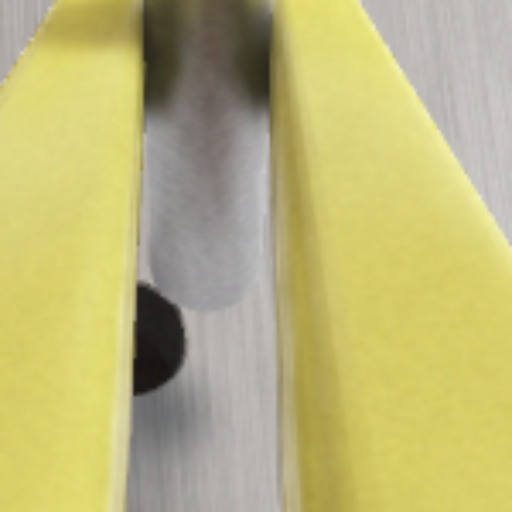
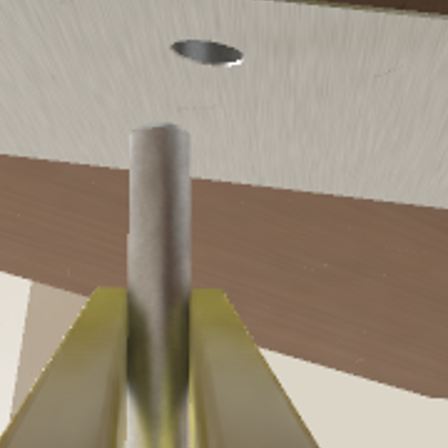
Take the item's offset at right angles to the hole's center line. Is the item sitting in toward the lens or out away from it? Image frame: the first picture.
out
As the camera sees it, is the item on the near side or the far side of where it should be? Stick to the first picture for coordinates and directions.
the far side
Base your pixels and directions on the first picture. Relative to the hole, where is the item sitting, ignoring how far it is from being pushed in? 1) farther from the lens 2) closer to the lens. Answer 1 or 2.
1
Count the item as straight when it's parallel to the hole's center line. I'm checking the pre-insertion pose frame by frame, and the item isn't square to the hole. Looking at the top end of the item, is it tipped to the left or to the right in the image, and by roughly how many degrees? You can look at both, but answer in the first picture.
To the left, about 7°
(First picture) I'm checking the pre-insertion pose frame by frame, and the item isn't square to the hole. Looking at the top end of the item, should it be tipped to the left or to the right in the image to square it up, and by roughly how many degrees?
To the right, about 7°
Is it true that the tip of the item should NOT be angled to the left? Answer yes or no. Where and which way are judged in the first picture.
no
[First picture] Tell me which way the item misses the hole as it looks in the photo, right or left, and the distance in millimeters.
Right, 4.4 millimeters
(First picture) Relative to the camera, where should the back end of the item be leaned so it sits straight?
Away from the camera
